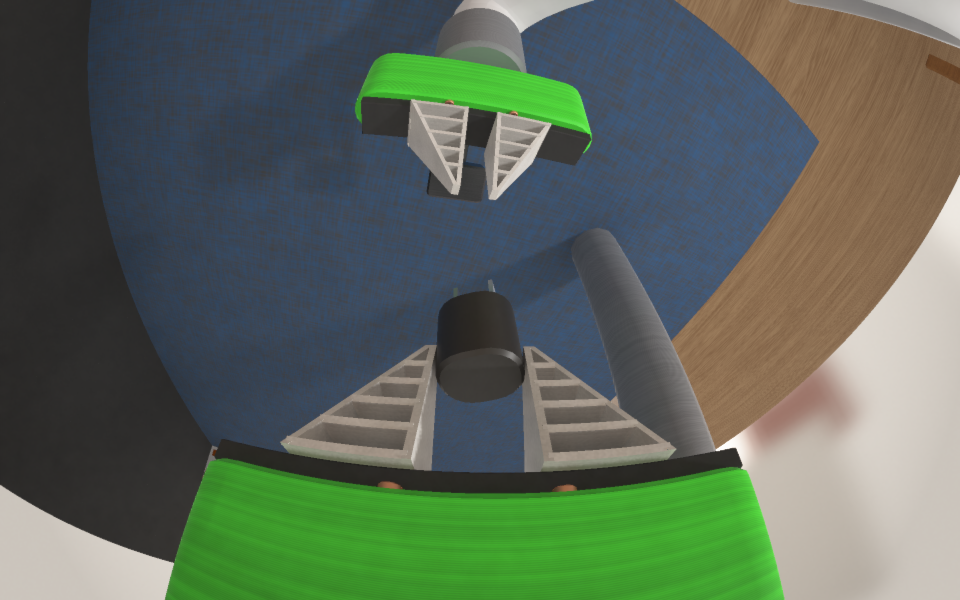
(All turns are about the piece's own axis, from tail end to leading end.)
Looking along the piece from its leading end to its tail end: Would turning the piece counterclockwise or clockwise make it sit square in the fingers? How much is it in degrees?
14° counterclockwise
